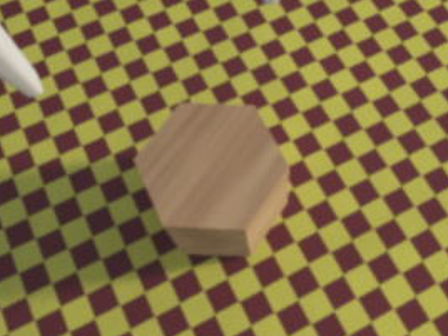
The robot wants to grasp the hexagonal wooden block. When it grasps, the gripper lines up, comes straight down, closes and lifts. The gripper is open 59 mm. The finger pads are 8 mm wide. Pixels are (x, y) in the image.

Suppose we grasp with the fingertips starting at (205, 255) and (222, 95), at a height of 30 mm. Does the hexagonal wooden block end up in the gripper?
Yes
